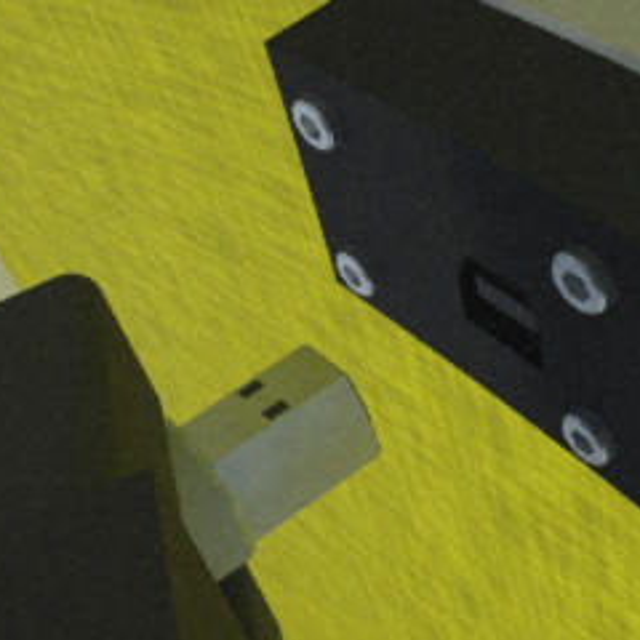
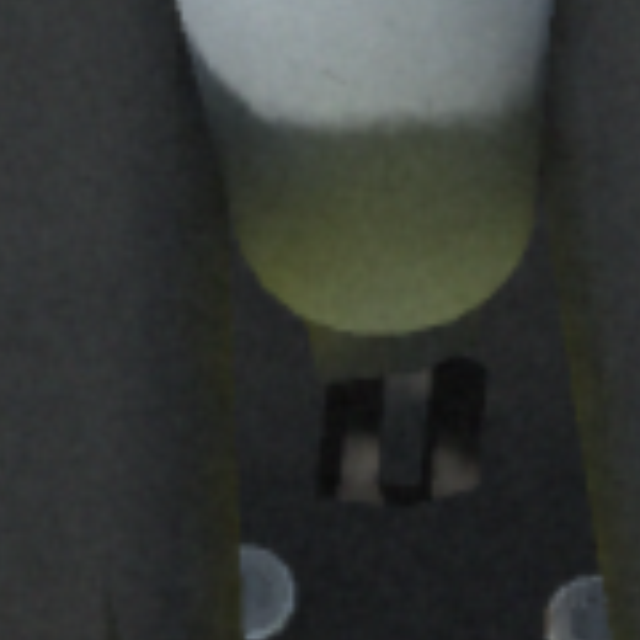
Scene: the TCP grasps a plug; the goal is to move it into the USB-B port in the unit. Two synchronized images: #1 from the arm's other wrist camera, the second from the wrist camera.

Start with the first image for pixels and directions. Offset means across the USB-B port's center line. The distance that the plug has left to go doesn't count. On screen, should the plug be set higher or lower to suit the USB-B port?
lower
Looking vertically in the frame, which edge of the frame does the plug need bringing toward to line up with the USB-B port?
The bottom edge
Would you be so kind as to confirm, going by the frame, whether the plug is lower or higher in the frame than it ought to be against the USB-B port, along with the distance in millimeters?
Higher, 2.4 mm
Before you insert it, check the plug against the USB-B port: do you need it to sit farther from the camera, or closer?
Closer
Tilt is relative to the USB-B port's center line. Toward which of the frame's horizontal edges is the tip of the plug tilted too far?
Toward the bottom edge
